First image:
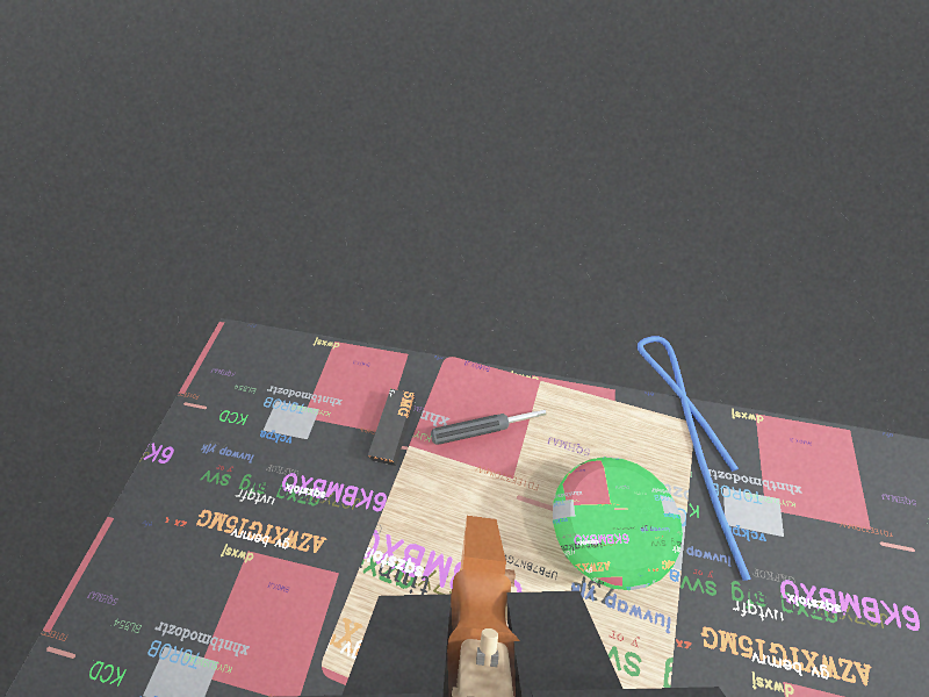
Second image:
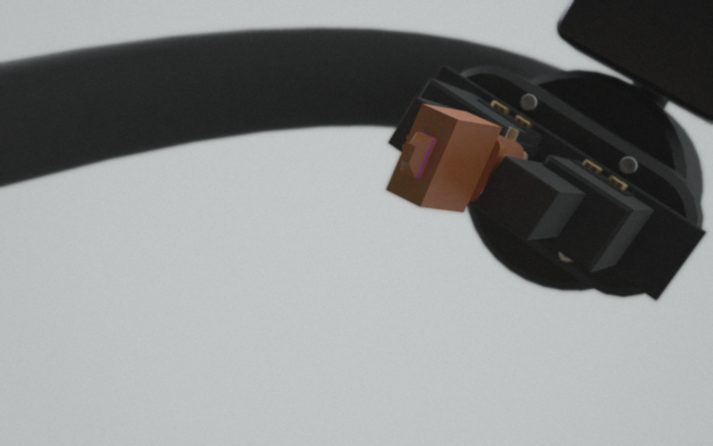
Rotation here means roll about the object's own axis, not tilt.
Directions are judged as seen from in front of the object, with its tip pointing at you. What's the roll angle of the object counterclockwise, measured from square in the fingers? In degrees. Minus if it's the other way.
+8.9
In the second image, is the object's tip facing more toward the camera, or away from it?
Toward
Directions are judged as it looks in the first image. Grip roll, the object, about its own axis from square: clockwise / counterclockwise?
Clockwise
